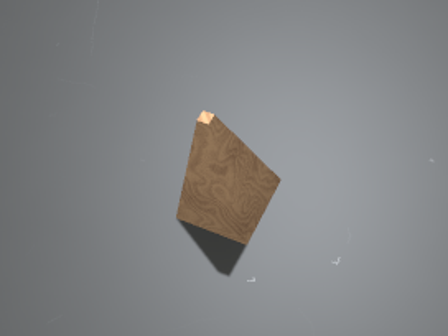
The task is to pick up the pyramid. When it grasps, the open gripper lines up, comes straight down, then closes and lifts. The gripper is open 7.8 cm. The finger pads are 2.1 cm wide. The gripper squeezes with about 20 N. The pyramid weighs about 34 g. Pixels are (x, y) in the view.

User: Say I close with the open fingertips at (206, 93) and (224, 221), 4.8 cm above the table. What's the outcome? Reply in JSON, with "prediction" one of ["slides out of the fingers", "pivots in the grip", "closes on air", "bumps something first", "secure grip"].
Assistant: {"prediction": "secure grip"}
